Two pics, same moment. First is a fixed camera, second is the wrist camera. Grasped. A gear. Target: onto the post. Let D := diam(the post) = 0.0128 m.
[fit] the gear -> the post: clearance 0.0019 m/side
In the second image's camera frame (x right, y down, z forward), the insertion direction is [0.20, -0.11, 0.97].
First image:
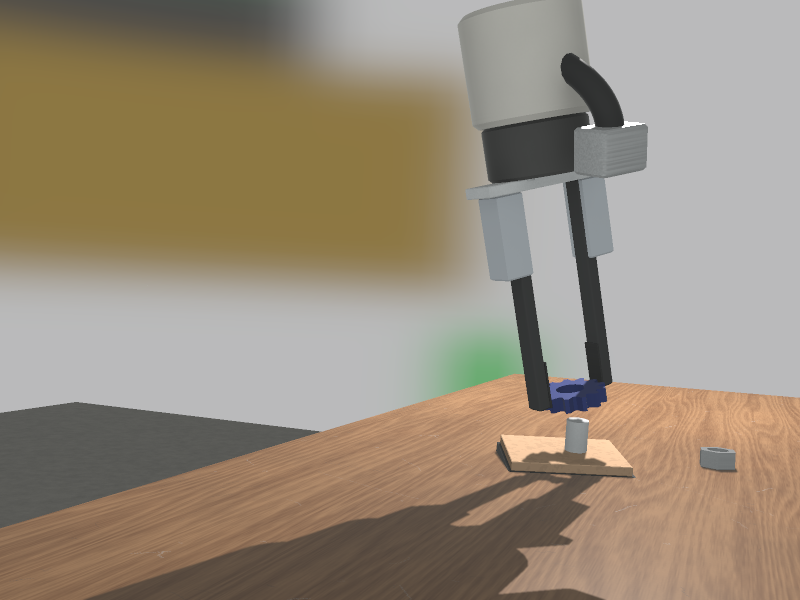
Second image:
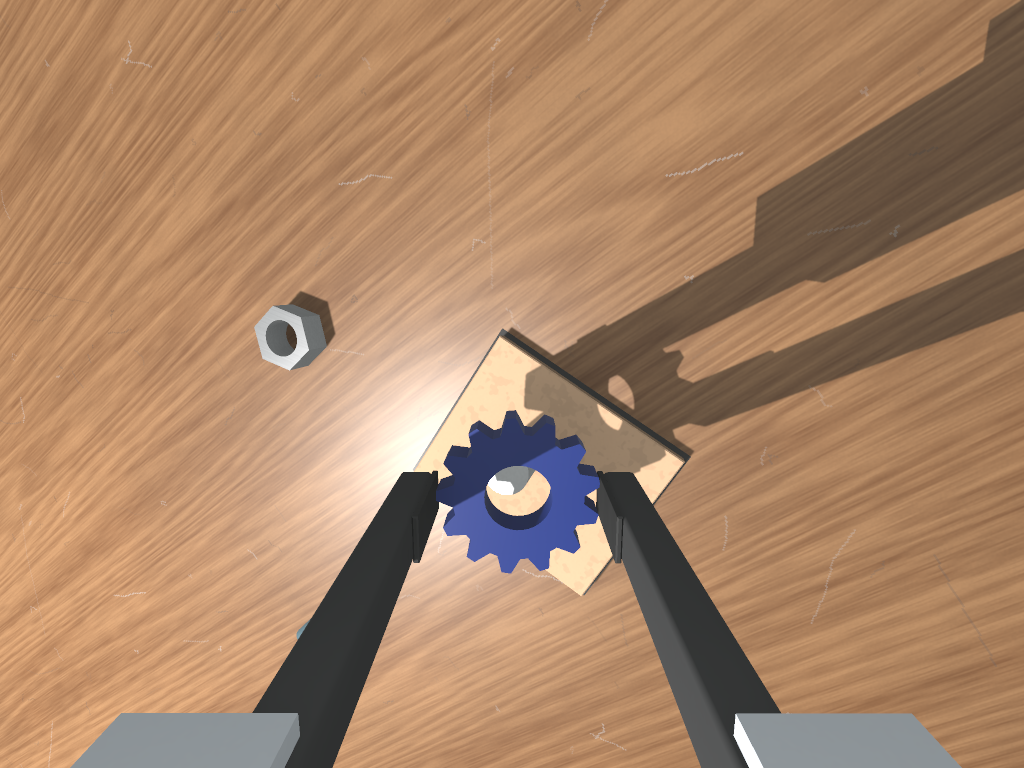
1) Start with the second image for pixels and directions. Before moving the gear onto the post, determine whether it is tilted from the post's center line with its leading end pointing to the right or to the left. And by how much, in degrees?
12° left

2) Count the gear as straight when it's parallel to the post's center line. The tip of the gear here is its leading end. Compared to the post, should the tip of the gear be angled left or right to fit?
Right.

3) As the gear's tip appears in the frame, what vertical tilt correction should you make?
Tip tilted down

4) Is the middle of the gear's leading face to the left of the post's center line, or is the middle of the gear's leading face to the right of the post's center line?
Right

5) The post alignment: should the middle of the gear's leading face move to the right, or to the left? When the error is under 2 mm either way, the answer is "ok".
Left
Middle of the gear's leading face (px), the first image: x=572, y=402
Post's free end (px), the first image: x=577, y=420
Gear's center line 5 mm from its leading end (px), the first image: x=571, y=393
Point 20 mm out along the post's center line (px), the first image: x=580, y=386
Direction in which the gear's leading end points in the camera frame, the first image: [0.17, 0.97, 0.16]
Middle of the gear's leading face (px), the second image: x=518, y=485
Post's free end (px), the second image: x=506, y=473
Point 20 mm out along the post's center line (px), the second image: x=487, y=495
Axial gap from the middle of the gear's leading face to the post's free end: 11 mm
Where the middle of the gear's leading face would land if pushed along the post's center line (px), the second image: x=526, y=473
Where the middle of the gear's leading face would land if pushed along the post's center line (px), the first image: x=570, y=421

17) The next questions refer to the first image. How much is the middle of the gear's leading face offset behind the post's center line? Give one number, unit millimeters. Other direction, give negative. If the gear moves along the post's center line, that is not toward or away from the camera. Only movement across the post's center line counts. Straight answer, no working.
-4

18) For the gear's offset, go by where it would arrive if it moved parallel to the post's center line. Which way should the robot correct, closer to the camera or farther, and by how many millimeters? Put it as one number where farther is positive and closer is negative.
+4 mm

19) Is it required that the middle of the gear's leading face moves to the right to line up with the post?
Yes
